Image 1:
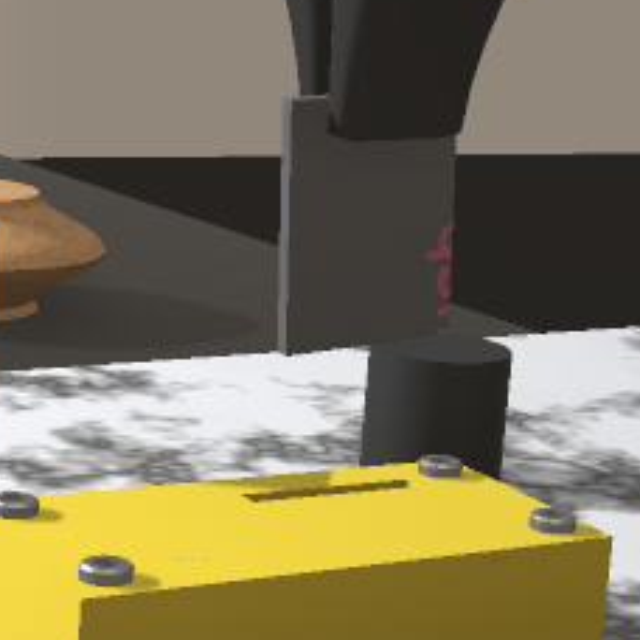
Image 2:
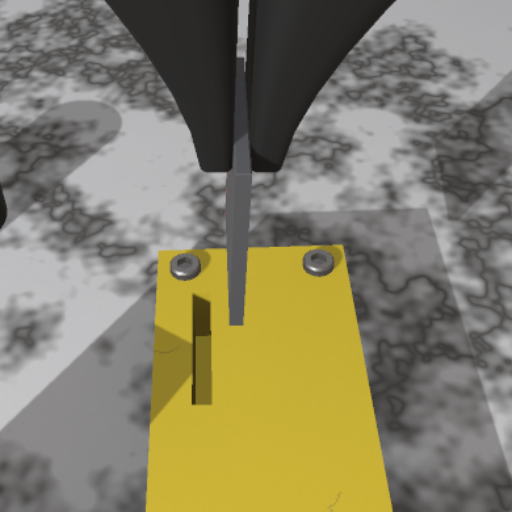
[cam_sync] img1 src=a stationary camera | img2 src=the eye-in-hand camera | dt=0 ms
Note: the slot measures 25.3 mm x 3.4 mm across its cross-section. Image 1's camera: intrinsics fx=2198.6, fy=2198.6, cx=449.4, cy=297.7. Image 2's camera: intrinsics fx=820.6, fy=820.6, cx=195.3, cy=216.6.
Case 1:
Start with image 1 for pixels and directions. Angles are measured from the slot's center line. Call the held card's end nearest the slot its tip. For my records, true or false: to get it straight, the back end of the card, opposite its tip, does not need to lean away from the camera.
False

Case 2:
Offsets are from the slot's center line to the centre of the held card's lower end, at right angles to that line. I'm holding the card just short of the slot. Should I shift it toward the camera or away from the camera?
I should shift it away from the camera.

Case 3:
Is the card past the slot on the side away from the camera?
No

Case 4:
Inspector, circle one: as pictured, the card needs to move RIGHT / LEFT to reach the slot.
Left

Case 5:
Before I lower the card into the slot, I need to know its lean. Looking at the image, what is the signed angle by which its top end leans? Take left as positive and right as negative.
3°

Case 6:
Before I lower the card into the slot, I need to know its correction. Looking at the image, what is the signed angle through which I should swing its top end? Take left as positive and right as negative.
-3°

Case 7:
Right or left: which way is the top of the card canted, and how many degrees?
Left, 3 degrees
